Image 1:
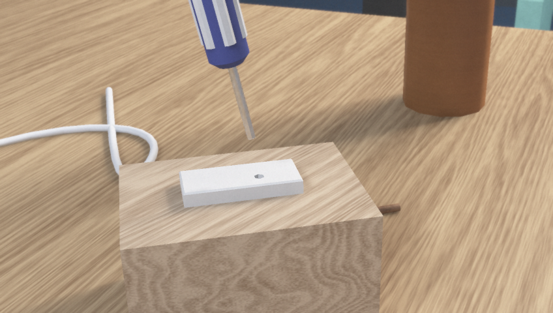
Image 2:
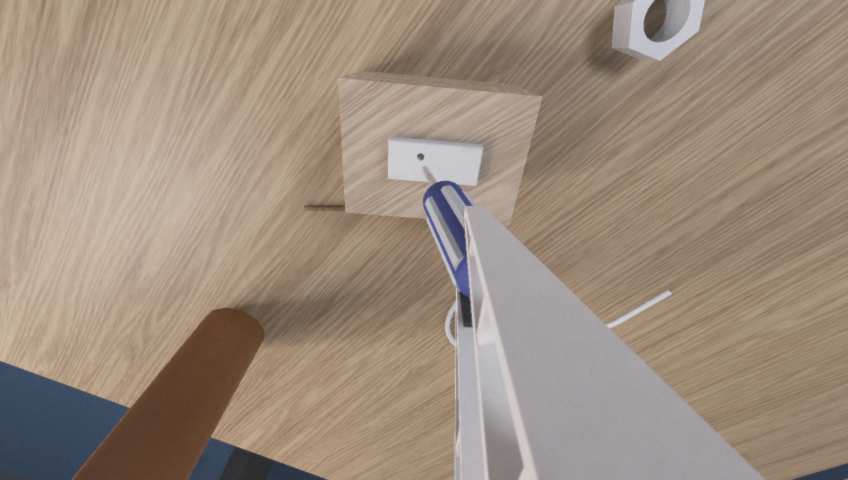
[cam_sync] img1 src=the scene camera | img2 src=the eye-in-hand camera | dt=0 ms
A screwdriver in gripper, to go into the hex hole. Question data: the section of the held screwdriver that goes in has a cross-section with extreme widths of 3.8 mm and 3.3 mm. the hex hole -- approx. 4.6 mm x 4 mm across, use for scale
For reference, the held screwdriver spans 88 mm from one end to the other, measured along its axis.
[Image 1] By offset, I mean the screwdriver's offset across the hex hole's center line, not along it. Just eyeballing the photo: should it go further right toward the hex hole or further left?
It should go further right.

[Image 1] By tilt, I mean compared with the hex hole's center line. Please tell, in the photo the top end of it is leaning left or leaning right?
left

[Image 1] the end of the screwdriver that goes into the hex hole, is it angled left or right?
right

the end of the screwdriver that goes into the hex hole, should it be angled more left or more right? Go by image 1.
left

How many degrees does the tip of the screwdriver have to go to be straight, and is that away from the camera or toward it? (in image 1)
2°, toward the camera
